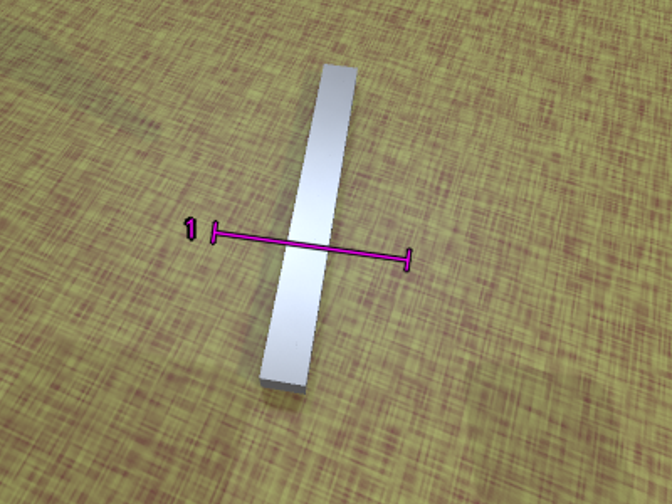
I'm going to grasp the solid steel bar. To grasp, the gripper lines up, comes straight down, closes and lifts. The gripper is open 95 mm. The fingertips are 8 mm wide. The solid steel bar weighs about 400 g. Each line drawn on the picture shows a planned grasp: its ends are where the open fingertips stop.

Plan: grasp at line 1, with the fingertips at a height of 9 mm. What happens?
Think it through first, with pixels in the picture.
Open fingertips: (214, 232) and (407, 260)
Way in: clear.
The fingers overlap it by 5 mm from their tips.
Width at the pads: 19 mm
Once gripped, the pads press on it head-on.
Weight: about 400 g
Center of mass: (316, 205), 24 mm horizontally from the middle of where it's gripped
The pads can hold that.
Answer: It's held firmly, and lifts cleanly.
